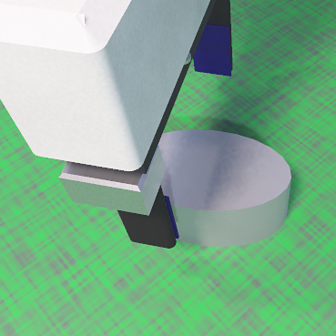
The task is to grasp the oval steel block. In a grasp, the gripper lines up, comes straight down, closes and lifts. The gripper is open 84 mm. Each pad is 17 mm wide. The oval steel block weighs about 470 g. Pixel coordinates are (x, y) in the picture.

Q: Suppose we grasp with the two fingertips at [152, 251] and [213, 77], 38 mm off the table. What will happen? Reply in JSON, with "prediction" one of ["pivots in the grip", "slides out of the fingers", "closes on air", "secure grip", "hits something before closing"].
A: {"prediction": "closes on air"}
